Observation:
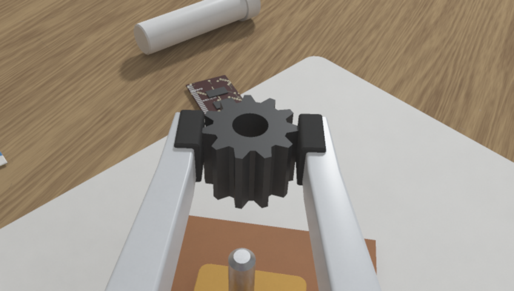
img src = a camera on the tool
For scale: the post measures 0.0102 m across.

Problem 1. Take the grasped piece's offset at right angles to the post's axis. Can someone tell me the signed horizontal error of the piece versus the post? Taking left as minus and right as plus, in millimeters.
+1.8 mm
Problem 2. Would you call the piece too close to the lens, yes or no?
No
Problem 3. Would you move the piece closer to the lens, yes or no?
Yes
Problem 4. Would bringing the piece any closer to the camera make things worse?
No
